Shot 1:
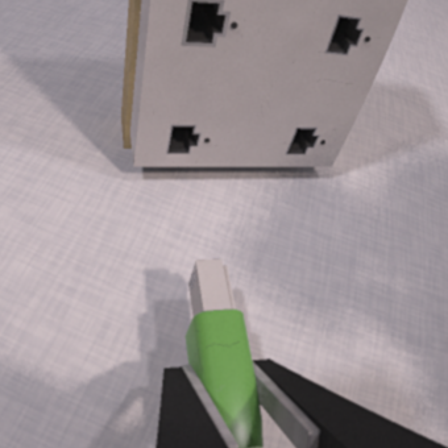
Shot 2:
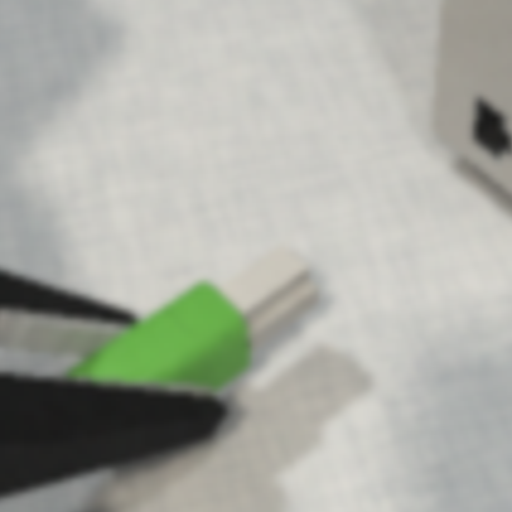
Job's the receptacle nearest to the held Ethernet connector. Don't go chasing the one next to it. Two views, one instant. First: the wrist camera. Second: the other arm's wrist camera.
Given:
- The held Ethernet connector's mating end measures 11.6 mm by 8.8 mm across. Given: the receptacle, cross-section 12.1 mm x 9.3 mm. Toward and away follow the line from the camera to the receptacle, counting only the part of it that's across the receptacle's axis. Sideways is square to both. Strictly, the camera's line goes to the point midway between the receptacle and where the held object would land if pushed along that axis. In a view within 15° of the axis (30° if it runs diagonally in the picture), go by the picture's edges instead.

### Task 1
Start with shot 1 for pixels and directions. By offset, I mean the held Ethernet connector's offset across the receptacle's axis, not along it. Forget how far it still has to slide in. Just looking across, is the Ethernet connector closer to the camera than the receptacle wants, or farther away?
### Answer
farther away
